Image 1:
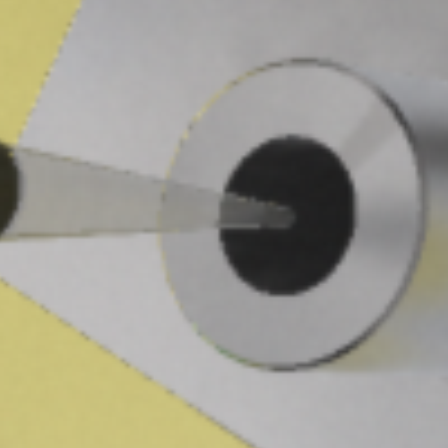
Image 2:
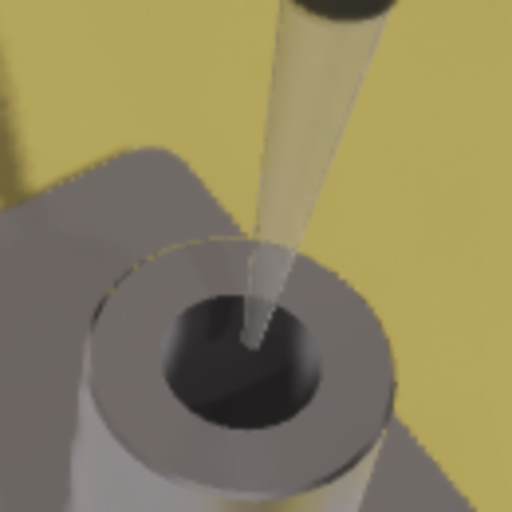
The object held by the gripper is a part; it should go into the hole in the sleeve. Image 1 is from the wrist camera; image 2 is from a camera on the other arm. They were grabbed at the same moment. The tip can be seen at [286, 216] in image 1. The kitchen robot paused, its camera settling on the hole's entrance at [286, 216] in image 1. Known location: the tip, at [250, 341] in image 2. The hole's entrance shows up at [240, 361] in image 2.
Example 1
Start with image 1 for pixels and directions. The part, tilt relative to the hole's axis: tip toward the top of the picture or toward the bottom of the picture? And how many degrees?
0 deg
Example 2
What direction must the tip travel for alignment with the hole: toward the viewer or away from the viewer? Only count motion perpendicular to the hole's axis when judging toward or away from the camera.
Away
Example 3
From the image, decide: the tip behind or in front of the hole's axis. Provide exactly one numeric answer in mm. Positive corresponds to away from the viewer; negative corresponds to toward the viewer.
-0.8
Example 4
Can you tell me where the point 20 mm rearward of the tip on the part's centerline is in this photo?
[115, 202]
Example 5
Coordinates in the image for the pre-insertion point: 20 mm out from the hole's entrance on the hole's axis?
[117, 199]
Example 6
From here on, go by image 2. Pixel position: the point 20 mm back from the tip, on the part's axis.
[298, 150]
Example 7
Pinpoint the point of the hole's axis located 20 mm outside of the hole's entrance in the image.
[284, 172]
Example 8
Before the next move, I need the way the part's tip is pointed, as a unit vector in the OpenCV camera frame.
[-0.01, 0.55, 0.83]
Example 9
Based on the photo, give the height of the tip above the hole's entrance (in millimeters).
1.4
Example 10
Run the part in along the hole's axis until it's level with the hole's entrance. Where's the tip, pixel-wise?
[248, 353]
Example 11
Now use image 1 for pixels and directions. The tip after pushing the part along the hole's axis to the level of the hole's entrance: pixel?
[296, 217]
